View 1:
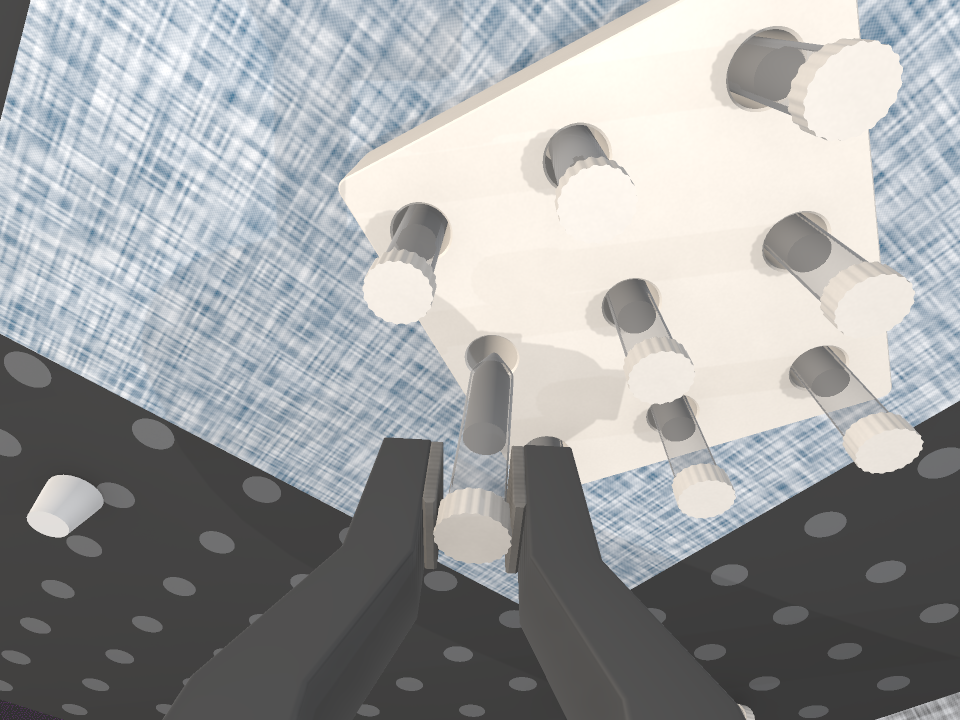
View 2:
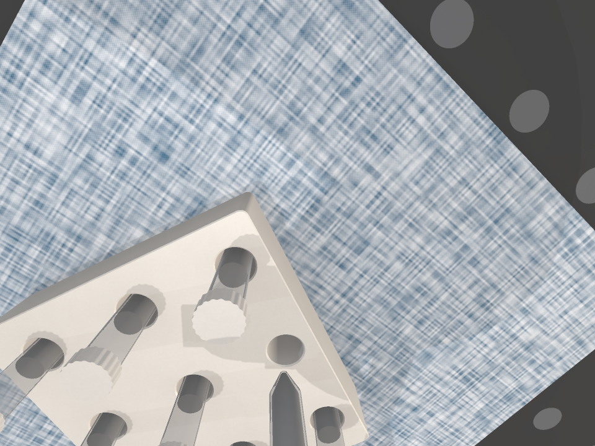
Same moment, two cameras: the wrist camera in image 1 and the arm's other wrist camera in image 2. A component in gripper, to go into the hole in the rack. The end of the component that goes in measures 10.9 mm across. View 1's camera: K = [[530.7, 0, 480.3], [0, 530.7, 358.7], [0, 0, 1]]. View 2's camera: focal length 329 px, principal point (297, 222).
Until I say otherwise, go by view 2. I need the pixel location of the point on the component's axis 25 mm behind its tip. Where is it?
(288, 437)

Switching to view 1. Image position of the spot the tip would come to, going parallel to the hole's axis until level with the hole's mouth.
(494, 343)

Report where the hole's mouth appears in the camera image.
(491, 358)

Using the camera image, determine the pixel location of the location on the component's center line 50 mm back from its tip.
(476, 506)

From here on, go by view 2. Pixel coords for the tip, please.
(283, 373)

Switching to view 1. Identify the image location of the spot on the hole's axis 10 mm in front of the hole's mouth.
(490, 379)

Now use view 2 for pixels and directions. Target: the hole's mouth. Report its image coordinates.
(285, 350)

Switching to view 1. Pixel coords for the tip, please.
(494, 357)

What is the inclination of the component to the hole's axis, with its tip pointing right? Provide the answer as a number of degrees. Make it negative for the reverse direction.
2.3

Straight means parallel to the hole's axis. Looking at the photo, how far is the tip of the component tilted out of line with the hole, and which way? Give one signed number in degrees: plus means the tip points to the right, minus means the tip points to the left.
2.3°

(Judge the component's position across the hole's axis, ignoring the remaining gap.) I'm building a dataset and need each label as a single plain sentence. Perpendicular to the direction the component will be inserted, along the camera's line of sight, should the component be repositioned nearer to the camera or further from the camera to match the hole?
It should be repositioned further from the camera.

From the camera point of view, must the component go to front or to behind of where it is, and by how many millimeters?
To behind, 4.7 mm

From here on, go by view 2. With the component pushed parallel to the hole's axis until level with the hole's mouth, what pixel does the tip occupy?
(283, 361)

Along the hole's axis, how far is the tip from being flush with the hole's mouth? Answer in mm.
6.4 mm

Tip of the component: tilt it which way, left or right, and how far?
2.3° to the right

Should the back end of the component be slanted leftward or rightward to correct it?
It should be slanted leftward.
